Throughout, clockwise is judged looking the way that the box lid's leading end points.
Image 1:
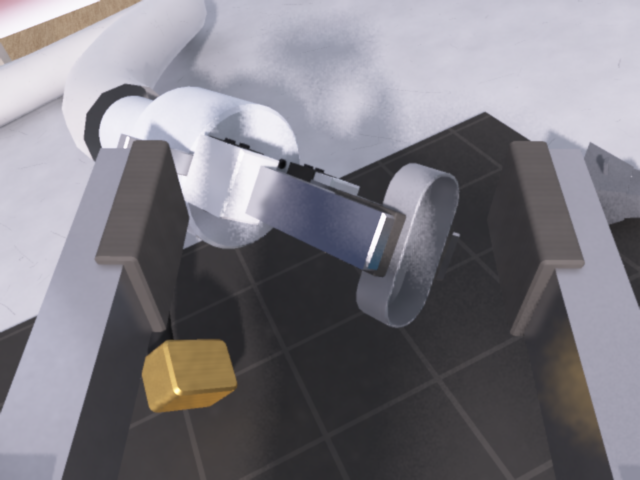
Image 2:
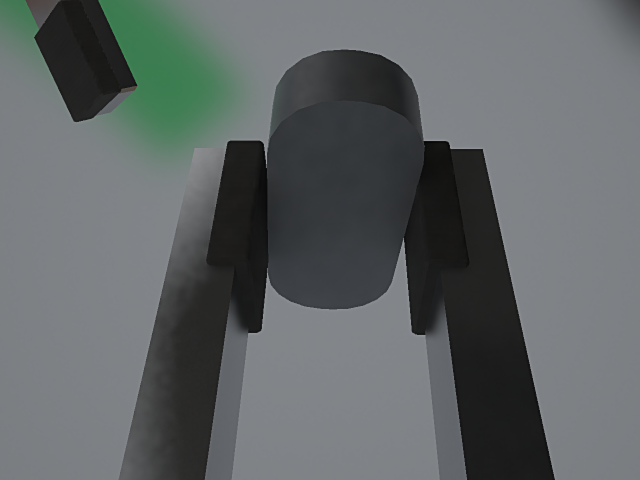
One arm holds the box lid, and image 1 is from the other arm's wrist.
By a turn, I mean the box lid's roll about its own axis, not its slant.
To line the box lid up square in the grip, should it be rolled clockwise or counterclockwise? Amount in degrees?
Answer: counterclockwise, 5 degrees

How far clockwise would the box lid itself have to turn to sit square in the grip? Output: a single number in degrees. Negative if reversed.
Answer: -5

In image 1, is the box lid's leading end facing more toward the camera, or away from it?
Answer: toward
